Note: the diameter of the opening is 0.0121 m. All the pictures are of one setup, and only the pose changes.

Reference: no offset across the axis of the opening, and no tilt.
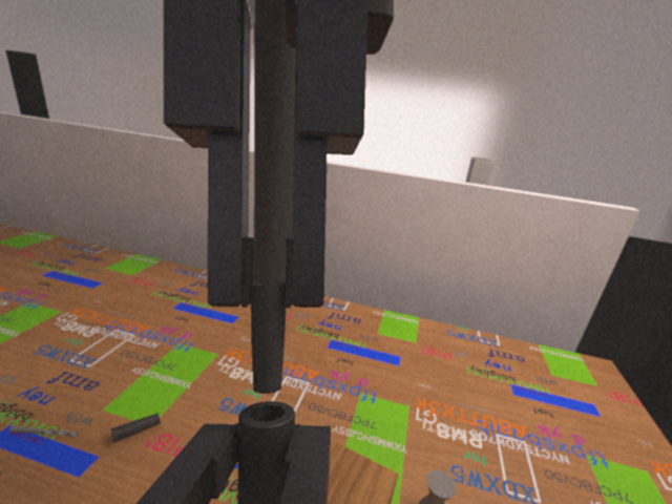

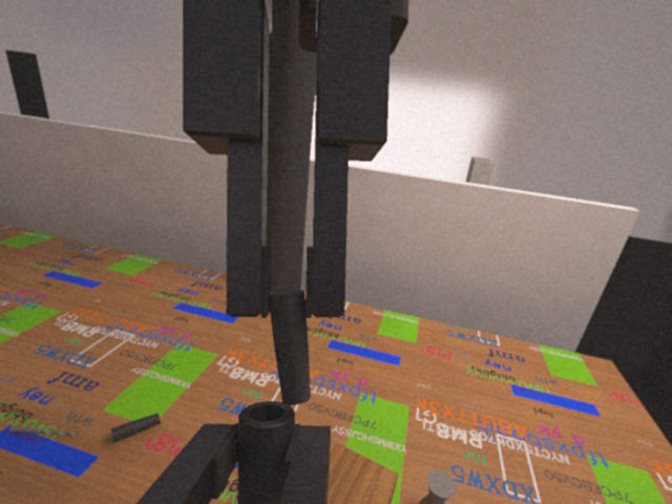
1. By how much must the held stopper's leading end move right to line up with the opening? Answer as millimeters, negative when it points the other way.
-10
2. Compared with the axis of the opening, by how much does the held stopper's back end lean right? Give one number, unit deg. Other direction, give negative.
-6.3
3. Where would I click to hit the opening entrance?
x=267, y=412

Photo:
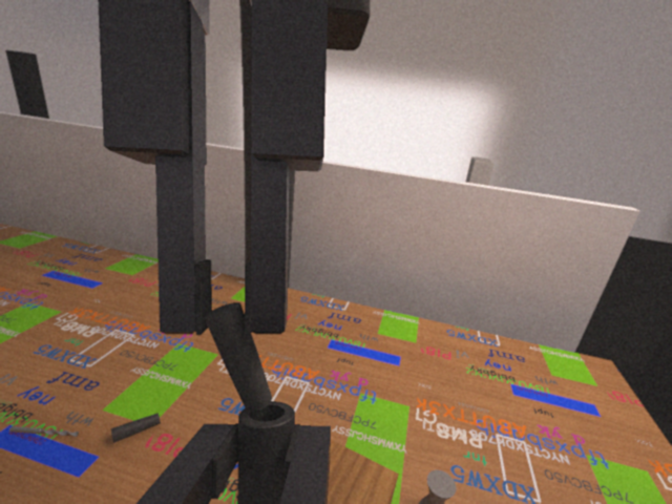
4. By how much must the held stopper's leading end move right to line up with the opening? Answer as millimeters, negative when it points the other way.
3
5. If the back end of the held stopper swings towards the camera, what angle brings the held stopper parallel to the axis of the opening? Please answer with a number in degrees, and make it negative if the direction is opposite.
-8.3
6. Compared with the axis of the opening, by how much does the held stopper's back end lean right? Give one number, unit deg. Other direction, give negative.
-19.1
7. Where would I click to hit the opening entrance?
x=267, y=412

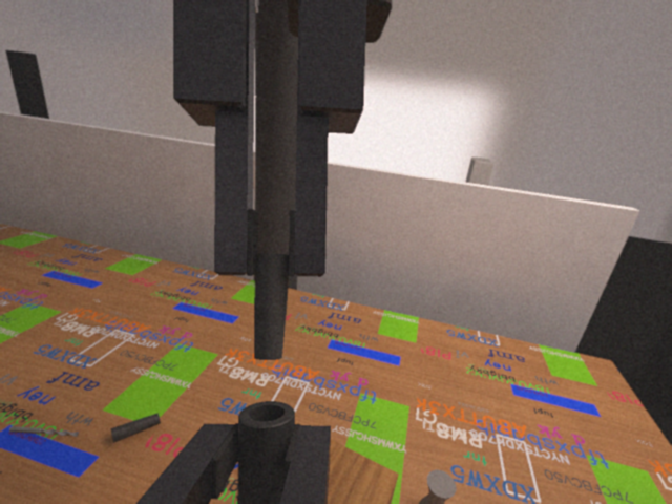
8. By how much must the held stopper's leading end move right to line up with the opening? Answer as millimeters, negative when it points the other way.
0
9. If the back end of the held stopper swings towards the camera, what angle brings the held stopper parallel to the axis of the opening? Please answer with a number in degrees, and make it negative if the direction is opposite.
7.7
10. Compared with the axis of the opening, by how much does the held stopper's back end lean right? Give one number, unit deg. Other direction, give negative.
2.0
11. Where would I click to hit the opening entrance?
x=267, y=412

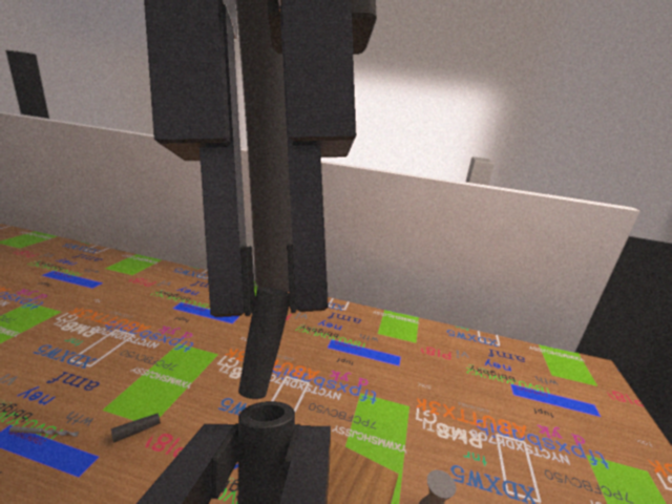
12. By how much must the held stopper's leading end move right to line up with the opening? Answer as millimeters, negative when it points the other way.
5
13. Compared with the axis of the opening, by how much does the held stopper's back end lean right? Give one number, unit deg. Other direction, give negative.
11.3
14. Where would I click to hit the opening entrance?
x=267, y=412
